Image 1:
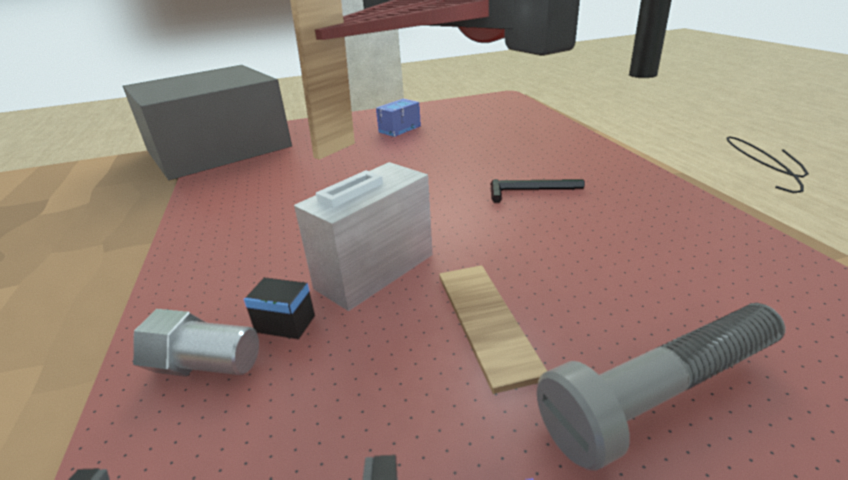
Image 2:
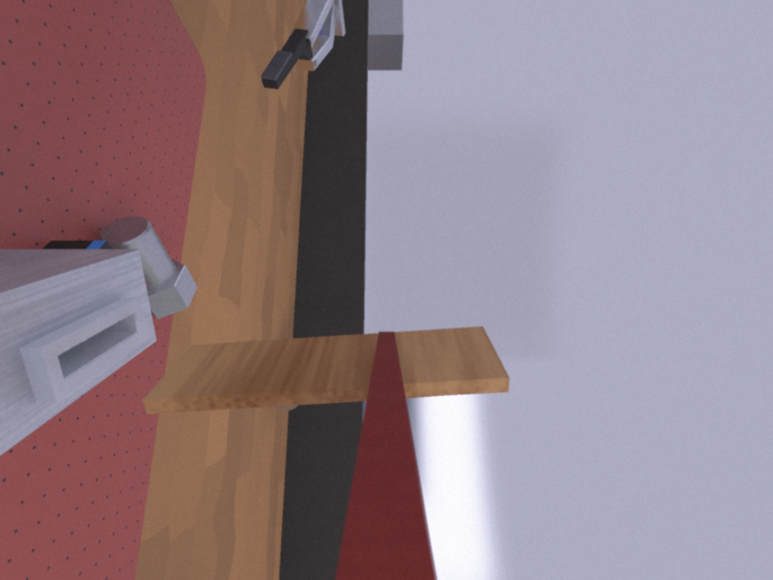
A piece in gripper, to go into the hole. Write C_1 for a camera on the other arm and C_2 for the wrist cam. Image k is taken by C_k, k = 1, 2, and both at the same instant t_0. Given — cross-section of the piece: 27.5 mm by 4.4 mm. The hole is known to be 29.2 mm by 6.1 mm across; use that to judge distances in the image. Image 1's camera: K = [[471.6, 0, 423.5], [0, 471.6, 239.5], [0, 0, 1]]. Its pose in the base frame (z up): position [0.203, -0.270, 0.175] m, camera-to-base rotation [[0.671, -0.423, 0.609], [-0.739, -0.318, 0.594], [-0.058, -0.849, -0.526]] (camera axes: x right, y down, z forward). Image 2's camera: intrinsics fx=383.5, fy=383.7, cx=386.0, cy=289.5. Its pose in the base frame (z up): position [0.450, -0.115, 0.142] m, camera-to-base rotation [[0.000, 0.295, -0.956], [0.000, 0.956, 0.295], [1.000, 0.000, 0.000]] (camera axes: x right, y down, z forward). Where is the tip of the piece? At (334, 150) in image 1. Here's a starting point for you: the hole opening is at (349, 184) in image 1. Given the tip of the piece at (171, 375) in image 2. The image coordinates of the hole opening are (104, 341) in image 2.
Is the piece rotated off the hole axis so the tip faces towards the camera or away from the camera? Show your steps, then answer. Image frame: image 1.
If it were straight, the piece would be seen about 70° from end-on
It's seen about 67° from end-on
Its rear end leans 70 - 67 = 3° towards the camera, so its tip points away from the camera
Final answer: Away
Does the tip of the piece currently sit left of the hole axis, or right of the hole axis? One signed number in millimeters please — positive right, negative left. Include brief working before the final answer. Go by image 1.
Tip at (334, 150), hole at (349, 184)
Gap along the axis ≈ 17.6 mm
Pushed straight in, it lands at (339, 179)
Its miss has a component of 9.4 px left
Scale that way ≈ 1.76 px/mm
Offset = 9.4 / 1.76 = 5.3 mm
Final answer: -5.3
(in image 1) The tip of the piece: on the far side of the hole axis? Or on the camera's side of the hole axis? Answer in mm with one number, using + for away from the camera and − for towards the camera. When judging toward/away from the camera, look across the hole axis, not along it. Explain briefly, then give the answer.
Image 1: tip at (334, 150), hole at (349, 184)
Image 2: tip at (171, 375), hole at (104, 341)
Let g be the gap along the axis, d the offset away from image 1's camera, and s the offset to the right in image 1
s ≈ -5.4 mm
In image 1 it looks 19.7 mm out along the axis: 0.91 g + 0.41 d = 19.7
In image 2 it looks 9.7 mm across the axis (down is positive): 0.98 d - 0.19 s = 9.7
Solving: g = 17.7 mm, d = 8.9 mm
Final answer: 8.9
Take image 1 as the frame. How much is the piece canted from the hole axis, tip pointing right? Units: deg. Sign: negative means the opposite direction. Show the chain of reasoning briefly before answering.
Tip at (334, 150)
50 mm back along its center line: (323, 57)
If it were straight, that would be at (319, 57)
The difference has a component of 4.3 px right
At about 2.01 px/mm, that's 4.3 / 2.01 = 2.1 mm
Its rear end leans asin(2.1 / 50) = 2° that way, so its tip points left
Final answer: -2
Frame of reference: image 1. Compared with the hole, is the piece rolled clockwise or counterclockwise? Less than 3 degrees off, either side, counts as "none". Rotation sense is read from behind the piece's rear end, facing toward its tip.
Counterclockwise
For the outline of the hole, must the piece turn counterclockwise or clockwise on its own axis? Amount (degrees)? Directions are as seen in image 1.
5 degrees clockwise
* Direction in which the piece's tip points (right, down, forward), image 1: [0.00, 0.82, 0.57]
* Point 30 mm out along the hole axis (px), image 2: (211, 341)
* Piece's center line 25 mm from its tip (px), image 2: (257, 370)
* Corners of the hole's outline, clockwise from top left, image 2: (59, 355), (135, 313), (138, 331), (65, 378)
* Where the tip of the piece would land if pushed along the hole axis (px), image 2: (110, 375)
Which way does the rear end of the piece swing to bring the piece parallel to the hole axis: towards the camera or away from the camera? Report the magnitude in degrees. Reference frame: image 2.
2 degrees away
